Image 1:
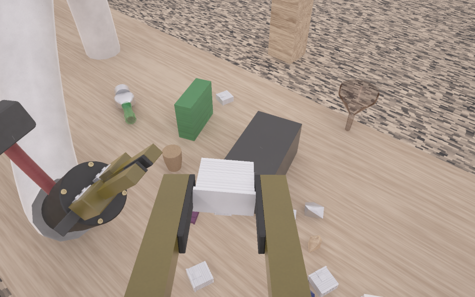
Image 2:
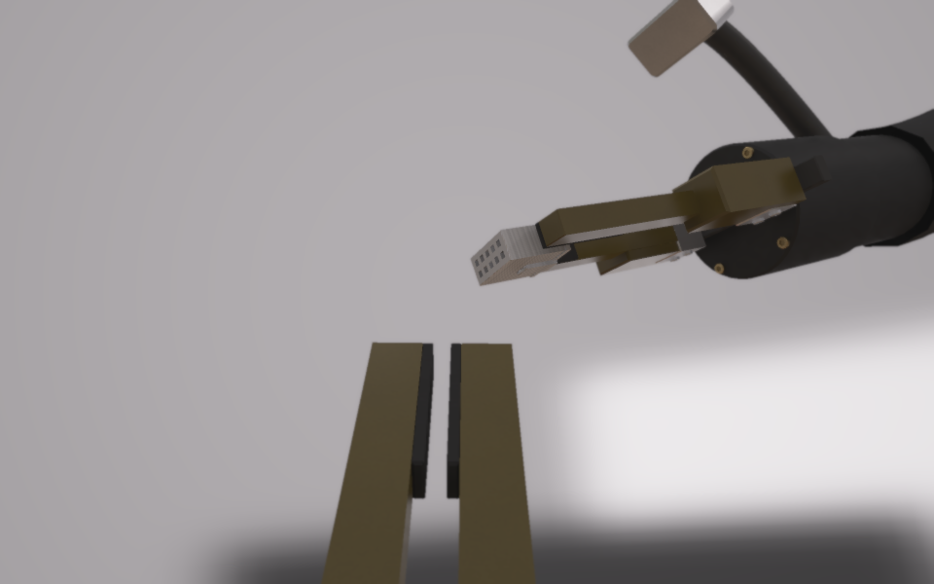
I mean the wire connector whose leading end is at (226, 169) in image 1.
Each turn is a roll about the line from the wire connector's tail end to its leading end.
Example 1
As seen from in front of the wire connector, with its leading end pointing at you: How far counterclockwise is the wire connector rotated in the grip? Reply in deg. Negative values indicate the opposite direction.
4.2
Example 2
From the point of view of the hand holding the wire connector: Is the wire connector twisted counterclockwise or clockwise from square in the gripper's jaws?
clockwise
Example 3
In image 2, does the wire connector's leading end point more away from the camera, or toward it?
toward
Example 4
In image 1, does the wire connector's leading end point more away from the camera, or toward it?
away
